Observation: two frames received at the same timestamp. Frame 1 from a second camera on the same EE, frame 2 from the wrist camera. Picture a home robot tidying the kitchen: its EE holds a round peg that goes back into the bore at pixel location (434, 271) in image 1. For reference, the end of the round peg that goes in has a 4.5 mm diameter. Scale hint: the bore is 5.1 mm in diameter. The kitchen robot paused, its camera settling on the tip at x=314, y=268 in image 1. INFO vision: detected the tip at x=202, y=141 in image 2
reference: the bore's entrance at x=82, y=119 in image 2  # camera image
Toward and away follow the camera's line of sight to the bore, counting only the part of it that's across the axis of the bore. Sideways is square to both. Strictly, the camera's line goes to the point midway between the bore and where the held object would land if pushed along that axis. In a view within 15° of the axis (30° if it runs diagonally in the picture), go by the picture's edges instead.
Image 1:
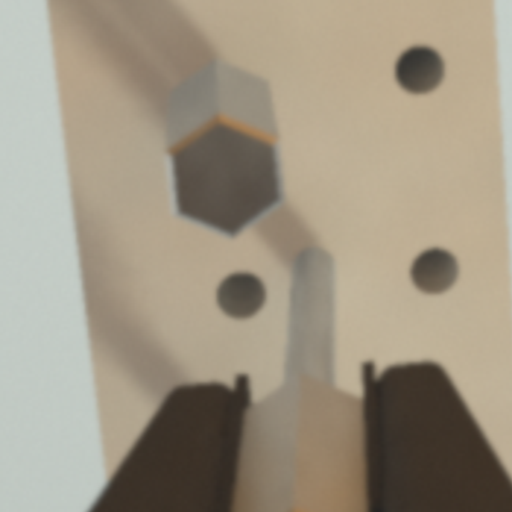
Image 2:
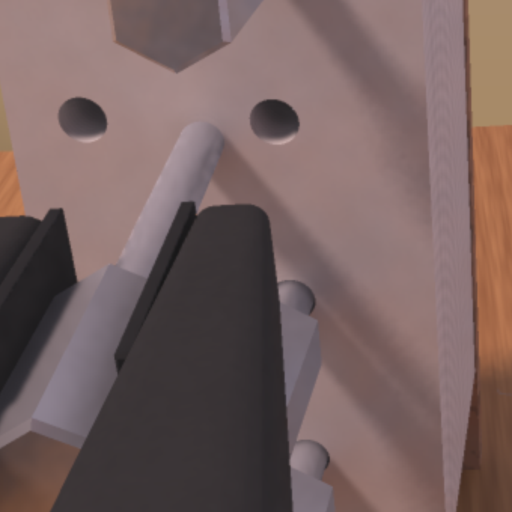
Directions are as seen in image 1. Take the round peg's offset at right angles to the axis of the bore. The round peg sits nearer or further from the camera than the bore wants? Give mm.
Nearer, 4.7 mm.

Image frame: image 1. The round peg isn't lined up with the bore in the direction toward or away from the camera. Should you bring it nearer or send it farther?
Farther

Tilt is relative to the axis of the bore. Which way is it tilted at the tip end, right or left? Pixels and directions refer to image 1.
right

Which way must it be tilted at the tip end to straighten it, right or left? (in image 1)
left
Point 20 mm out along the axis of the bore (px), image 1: x=473, y=362
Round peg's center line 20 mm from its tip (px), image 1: x=310, y=363
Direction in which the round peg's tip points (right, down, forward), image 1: [-0.01, -0.18, 0.98]
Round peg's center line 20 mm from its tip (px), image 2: x=155, y=244
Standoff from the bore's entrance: 0.4 mm
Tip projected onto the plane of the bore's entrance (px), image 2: x=203, y=139
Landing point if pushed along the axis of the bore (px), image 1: x=314, y=266
